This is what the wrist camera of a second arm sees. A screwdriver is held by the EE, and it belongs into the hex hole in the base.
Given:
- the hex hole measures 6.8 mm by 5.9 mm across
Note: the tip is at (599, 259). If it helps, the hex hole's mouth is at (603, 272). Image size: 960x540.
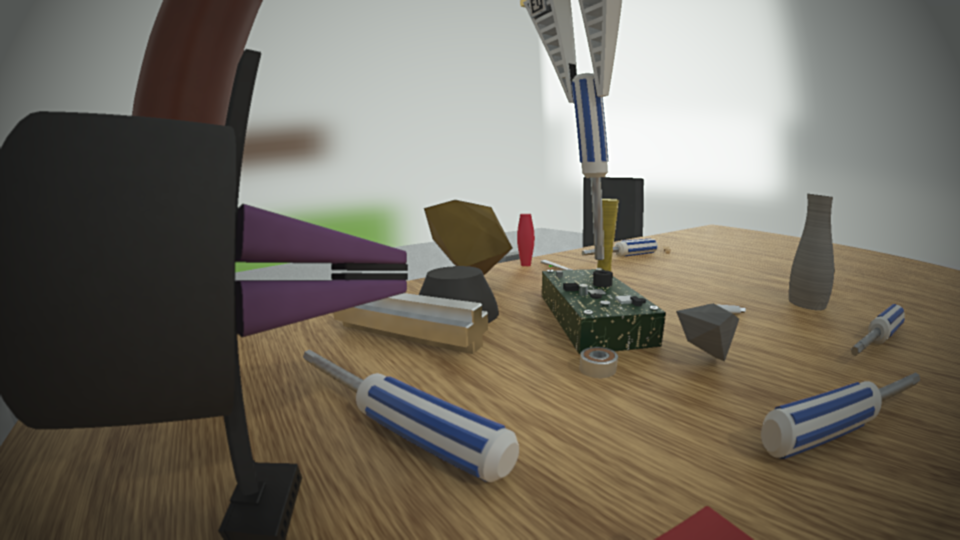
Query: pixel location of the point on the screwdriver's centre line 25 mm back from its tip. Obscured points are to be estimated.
(598, 222)

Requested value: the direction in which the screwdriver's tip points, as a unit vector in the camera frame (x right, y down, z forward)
[0.09, 0.97, 0.24]

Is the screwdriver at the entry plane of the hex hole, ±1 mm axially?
No

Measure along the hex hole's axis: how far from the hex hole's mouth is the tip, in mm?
10 mm

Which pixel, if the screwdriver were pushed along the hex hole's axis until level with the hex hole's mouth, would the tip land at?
(598, 273)

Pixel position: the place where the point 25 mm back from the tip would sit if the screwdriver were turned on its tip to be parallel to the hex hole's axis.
(600, 222)

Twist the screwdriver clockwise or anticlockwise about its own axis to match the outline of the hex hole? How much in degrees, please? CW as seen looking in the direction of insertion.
Can't tell exactly from this view: somewhere between 62° clockwise and 13° clockwise. A closer look or another angle would help.

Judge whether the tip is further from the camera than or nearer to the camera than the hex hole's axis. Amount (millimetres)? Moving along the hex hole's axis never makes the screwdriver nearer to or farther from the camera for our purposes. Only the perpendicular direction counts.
Unclear from this view: probably between 8 mm nearer and 5 mm further. I'd look again from closer, or from another side.

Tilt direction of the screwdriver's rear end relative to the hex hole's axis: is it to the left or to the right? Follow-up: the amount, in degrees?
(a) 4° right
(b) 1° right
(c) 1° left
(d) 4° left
d

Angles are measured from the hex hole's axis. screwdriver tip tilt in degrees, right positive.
4
